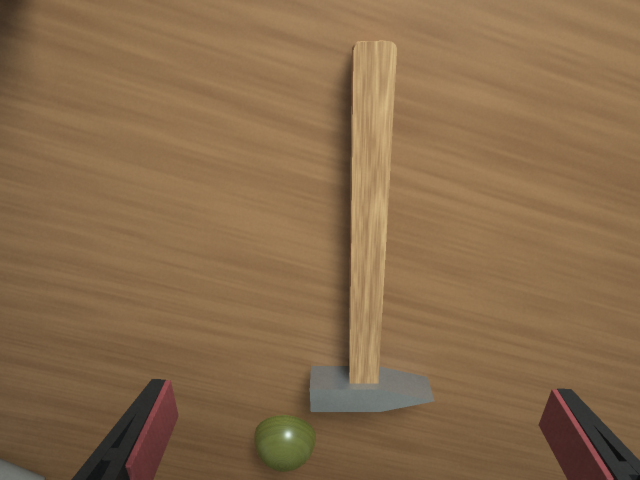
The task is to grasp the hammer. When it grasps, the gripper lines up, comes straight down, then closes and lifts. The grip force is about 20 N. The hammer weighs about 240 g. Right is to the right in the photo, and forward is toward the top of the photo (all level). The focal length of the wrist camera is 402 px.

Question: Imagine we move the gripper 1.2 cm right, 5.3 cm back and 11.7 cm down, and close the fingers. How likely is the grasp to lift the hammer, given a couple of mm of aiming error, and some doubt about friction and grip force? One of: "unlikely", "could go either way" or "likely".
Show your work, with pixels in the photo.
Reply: Open fingertips: [274, 307] and [452, 310]
Their height above the table: 0.5 cm
Way in: clear.
The fingers overlap it by 1.0 cm from their tips.
Width at the pads: 1.8 cm
Once gripped, the pads press on it head-on.
Weight: about 240 g
Center of mass: [359, 371], 4.7 cm horizontally from the middle of where it's gripped
The pads can hold that.
Answer: likely

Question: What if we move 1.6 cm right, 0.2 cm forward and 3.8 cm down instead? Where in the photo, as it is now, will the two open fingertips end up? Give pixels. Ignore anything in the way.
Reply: [250, 315] and [541, 321]

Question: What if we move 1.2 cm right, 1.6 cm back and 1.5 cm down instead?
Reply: [230, 395] and [545, 402]

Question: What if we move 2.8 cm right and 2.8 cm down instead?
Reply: [280, 336] and [587, 343]

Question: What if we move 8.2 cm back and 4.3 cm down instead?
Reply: [233, 447] and [458, 453]
